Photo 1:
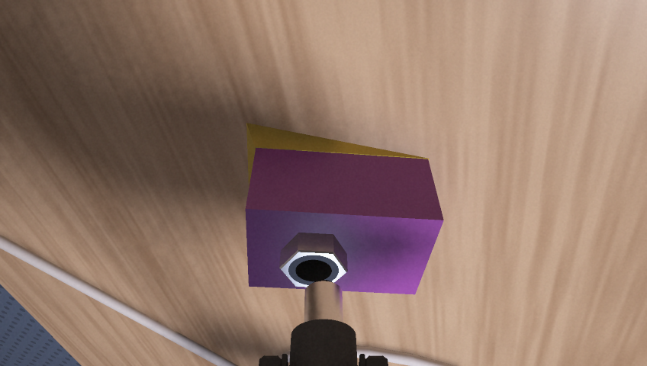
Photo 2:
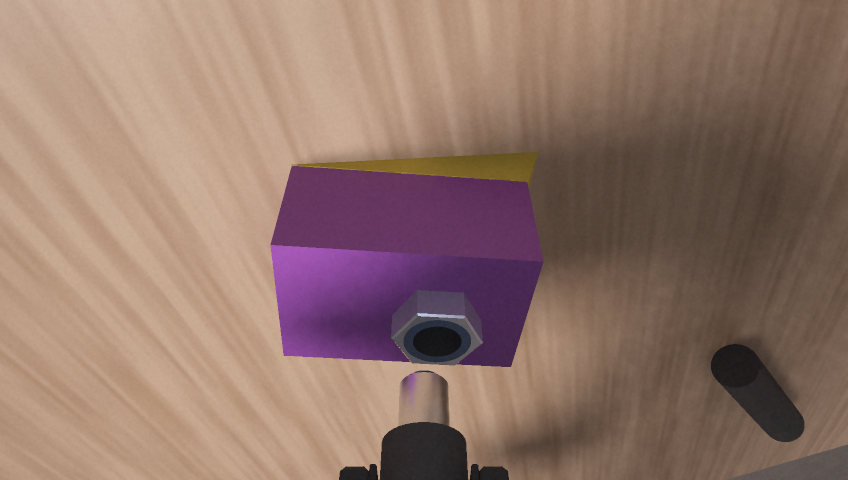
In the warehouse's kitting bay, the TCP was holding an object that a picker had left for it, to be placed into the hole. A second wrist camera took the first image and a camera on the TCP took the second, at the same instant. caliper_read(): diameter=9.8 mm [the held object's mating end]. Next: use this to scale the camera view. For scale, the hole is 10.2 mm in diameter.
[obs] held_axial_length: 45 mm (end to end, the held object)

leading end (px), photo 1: [323, 287]
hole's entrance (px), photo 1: [313, 270]
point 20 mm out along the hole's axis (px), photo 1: [312, 336]
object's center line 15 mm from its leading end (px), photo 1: [323, 340]
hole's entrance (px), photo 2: [437, 341]
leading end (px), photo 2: [423, 380]
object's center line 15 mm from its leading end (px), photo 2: [423, 449]
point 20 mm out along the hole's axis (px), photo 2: [438, 429]
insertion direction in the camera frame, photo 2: [0.00, -0.68, 0.73]
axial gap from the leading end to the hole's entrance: 7.4 mm
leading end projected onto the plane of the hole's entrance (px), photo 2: [423, 350]
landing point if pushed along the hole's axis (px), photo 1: [323, 264]
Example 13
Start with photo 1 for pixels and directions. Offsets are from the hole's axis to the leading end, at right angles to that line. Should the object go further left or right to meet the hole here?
left
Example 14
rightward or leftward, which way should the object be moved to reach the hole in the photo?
leftward
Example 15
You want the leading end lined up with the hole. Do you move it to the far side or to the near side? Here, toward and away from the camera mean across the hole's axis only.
far side
